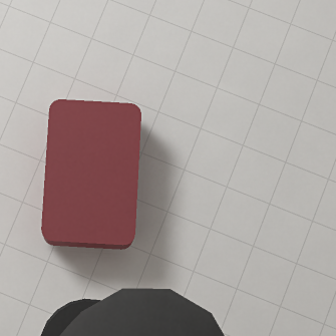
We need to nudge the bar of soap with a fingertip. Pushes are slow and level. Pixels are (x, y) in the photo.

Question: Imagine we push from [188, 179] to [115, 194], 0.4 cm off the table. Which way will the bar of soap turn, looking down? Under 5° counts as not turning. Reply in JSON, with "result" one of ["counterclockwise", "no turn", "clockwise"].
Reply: {"result": "clockwise"}
